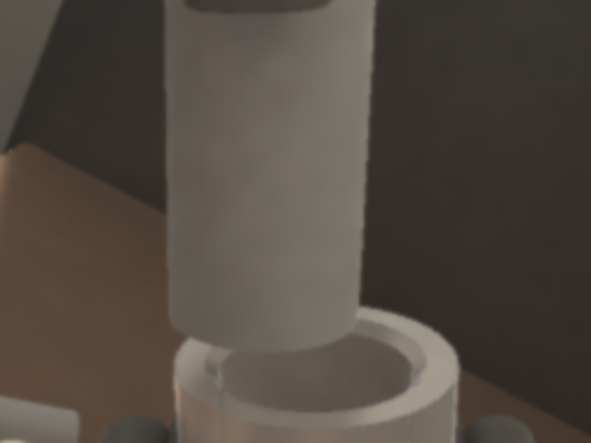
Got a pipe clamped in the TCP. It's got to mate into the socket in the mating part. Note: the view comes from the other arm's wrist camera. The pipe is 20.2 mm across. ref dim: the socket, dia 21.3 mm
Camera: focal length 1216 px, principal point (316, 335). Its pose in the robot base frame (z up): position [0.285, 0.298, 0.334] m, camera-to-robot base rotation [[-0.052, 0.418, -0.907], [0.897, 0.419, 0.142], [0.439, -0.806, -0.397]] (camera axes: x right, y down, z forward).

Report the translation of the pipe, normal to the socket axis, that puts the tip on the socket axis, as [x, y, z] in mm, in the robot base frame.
[0.5, 5.1, 2.5]
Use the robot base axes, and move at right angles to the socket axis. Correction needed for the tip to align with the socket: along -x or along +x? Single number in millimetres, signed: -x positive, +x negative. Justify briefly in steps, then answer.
Move right ≈ 5.6 mm, along [-0.08, 0.89, 0.44]
Move to the far side ≈ -1.0 mm, along [-1.00, -0.07, -0.03]
x: 5.6 × -0.08 + -1.0 × -1.0 = 0.6 mm
Answer: -0.6
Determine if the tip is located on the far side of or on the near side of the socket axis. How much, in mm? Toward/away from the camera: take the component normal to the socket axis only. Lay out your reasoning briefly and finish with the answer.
Tip at (263, 313), socket at (316, 359)
Gap along the axis ≈ 5.1 mm
Pushed straight in, it lands at (264, 356)
Its miss has a component of 3.9 px to the far side
Scale that way ≈ 4.01 px/mm
Offset = 3.9 / 4.01 = 1.0 mm
Answer: far side, 1.0 mm
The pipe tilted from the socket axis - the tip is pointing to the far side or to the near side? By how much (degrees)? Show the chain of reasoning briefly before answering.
Tip at (263, 313)
20 mm back along its center line: (267, 130)
If it were straight, that would be at (259, 131)
The difference has a component of 1.4 px to the far side
At about 2.65 px/mm, that's 1.4 / 2.65 = 0.5 mm
Its back end leans asin(0.5 / 20) = 1° that way, so its tip points to the near side
Answer: near side, 1°
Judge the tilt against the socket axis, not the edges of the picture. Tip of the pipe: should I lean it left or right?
Right.
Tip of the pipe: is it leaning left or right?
Left.
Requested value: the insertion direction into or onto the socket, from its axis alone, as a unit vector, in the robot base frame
[0.00, 0.44, -0.90]
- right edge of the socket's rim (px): (414, 358)
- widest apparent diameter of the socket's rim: 197 px
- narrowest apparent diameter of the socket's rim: 86 px
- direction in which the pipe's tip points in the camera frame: [-0.04, 0.92, 0.39]
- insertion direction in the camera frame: [0.00, 0.91, 0.42]
